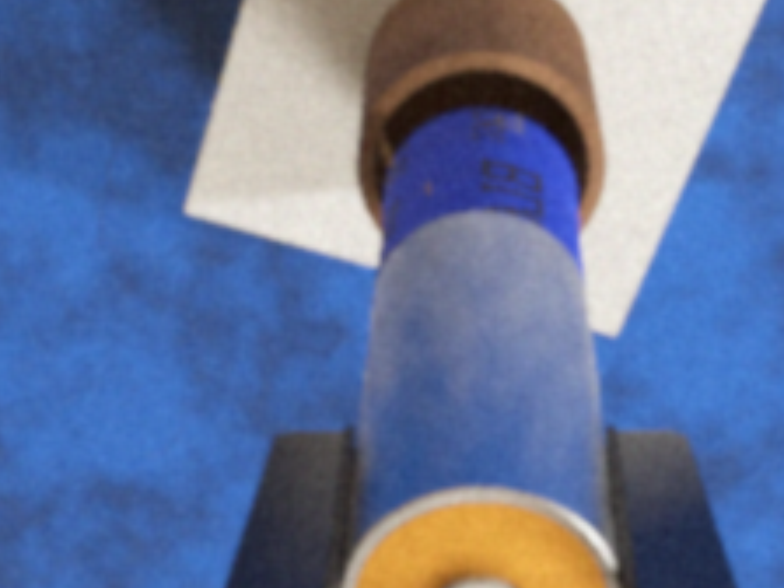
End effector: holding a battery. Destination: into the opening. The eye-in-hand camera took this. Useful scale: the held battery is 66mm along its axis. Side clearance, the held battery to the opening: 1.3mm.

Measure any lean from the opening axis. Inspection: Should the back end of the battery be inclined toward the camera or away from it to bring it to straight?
The back end should be inclined 2° away from the camera.
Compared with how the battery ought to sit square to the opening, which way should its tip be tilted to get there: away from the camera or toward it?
Toward it
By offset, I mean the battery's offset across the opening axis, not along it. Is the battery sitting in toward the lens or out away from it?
out
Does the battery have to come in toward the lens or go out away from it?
in
